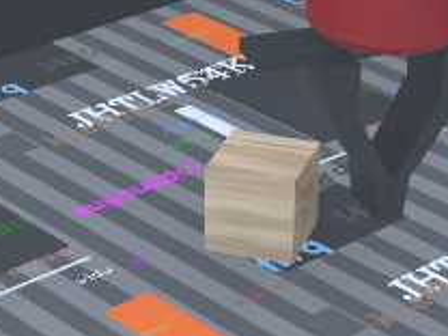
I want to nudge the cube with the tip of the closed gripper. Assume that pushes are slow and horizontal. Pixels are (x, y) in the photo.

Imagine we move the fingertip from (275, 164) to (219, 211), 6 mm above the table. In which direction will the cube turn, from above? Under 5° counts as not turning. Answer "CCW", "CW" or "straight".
CCW
